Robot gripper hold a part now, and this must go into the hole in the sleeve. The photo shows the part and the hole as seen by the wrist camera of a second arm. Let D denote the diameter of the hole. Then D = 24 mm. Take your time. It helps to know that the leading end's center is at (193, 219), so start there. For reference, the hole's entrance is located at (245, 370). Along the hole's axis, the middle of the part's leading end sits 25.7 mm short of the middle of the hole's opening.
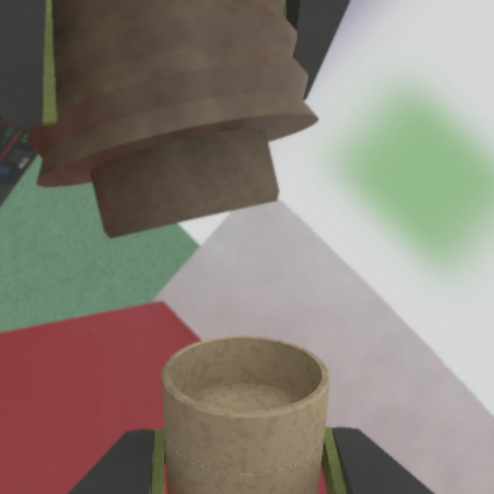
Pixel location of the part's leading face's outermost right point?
(276, 201)
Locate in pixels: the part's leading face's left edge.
(111, 238)
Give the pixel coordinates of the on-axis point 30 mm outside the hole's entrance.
(248, 178)
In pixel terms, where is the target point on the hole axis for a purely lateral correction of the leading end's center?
(248, 208)
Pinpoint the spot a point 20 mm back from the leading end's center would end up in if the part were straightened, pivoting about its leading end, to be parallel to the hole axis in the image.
(190, 65)
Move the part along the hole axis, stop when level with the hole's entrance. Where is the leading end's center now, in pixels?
(196, 390)
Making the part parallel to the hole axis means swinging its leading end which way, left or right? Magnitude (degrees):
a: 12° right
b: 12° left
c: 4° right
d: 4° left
b
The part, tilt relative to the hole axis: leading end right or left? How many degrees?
right, 12°
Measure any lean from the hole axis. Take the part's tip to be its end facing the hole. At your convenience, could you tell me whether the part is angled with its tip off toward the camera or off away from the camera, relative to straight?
Toward
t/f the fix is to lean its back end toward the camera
true
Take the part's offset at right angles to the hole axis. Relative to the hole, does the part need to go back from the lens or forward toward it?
Back from the lens, 6.6 mm.
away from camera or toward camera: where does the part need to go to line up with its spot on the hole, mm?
away from camera, 6.6 mm
